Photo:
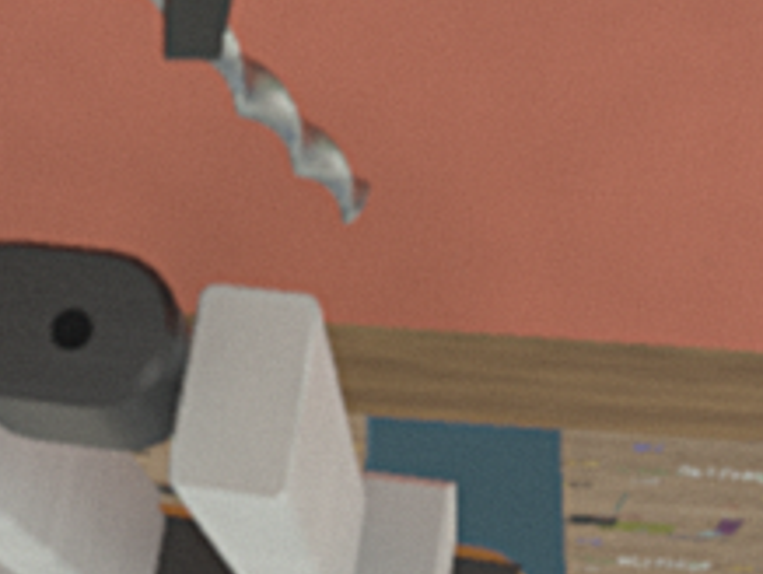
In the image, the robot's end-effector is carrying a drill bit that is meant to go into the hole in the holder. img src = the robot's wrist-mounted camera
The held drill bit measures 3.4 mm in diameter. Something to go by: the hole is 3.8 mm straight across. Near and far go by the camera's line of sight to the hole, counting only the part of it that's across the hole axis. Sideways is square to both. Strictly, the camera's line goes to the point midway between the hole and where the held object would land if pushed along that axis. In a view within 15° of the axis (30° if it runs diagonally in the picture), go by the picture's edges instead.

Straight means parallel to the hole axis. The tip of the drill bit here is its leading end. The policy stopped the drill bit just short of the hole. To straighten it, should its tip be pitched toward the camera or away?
Its tip should be pitched away from the camera.
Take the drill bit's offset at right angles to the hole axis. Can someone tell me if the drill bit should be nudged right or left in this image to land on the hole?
It should be nudged left.
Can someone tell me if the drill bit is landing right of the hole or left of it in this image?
It's landing right of it.
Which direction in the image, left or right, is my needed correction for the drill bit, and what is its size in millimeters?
Left, 23.6 mm
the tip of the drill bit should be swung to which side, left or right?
left
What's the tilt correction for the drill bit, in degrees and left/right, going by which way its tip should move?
16° left
